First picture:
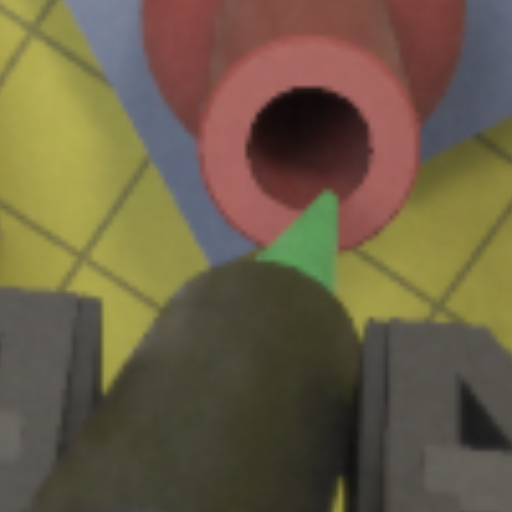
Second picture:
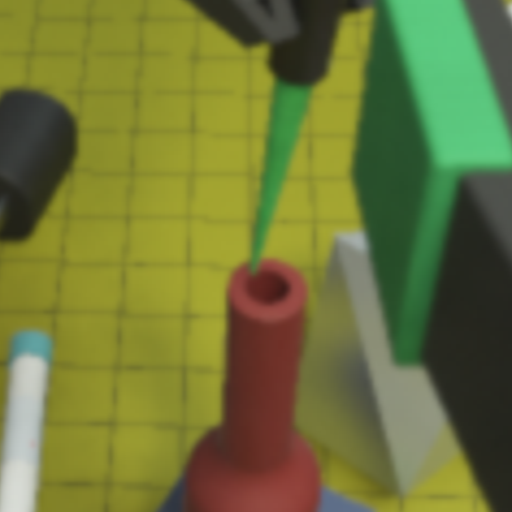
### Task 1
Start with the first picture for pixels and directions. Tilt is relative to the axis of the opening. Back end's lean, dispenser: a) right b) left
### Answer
b
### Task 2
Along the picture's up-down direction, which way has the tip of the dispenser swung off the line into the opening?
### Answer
Downward
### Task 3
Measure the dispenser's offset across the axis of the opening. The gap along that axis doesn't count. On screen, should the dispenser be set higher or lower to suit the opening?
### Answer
higher
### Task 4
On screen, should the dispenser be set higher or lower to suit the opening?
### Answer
higher
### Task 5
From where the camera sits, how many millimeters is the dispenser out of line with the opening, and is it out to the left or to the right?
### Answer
1.2 mm, to the right
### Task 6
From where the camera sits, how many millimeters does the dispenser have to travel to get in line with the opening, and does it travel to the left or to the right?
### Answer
1.2 mm, to the left
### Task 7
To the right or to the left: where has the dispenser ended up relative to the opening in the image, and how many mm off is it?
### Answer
To the right, 1.2 mm
